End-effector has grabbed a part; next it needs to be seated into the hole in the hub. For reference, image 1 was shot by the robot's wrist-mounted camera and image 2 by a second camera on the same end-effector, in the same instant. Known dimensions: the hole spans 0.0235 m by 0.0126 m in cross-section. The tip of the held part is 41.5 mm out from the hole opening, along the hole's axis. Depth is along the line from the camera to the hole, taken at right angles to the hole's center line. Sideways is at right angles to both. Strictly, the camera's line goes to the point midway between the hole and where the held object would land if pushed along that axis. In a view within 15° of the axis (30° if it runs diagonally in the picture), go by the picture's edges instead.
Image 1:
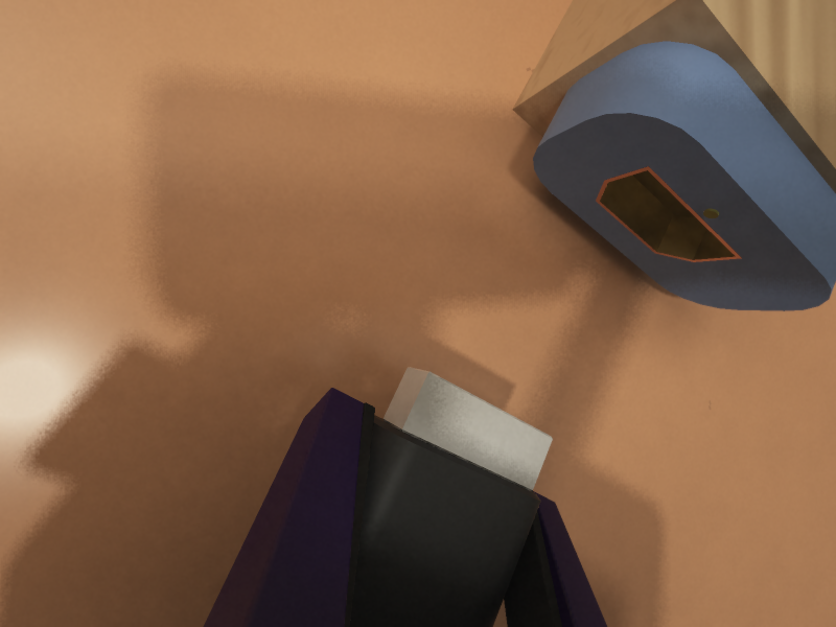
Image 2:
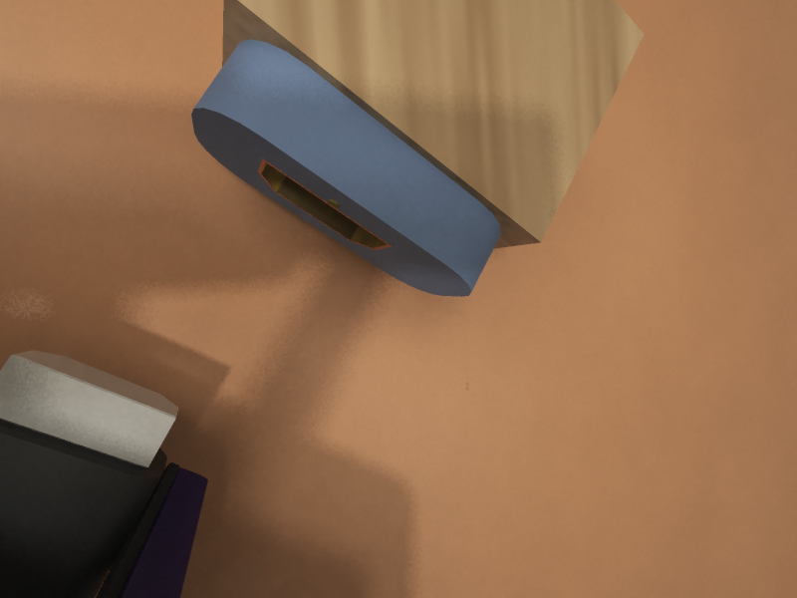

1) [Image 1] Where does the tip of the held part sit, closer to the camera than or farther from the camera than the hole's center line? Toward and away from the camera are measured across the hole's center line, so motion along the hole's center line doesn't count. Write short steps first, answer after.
Image 1: tip at (472, 399), hole at (659, 221)
Image 2: tip at (107, 381), hole at (321, 211)
Let g be the gap along the axis, d the offset away from image 1's camera, and s the offset to the right in image 1
s ≈ -13.9 mm
In image 1 it looks 32.1 mm out along the axis: 0.86 g + 0.51 d + 0.05 s = 32.1
In image 2 it looks -14.8 mm across the axis (right is positive): 0.52 d + 0.86 s = -14.8
Solving: g = 41.4 mm, d = -5.5 mm
Answer: closer

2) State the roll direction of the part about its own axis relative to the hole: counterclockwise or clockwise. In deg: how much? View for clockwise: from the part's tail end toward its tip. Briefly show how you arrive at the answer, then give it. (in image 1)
Across its tip, its midline runs from (411, 366) to (528, 428)
Matched to the hole, that would run from (411, 366) to (527, 428)
So it's rolled about 0°
Answer: 0 deg

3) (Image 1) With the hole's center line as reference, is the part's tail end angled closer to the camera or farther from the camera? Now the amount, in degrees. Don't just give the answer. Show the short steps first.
If it were straight, the part would be seen about 87° from end-on
It's seen about 85° from end-on
Its tail end leans 87 - 85 = 2° closer to the camera, so its tip points farther from the camera
Answer: closer, 2 deg

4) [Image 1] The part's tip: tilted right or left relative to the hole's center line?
left

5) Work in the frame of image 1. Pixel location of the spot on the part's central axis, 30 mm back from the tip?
(386, 599)

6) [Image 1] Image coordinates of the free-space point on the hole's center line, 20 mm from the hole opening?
(611, 324)

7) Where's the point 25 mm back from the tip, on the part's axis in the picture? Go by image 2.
(12, 537)

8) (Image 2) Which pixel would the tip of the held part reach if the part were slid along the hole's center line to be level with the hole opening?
(246, 168)

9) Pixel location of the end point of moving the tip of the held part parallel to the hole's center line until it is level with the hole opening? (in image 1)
(585, 176)

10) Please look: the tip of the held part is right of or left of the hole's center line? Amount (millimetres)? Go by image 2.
left, 14.5 mm

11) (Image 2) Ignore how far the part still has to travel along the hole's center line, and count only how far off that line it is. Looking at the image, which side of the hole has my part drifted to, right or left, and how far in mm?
Left, 14.5 mm
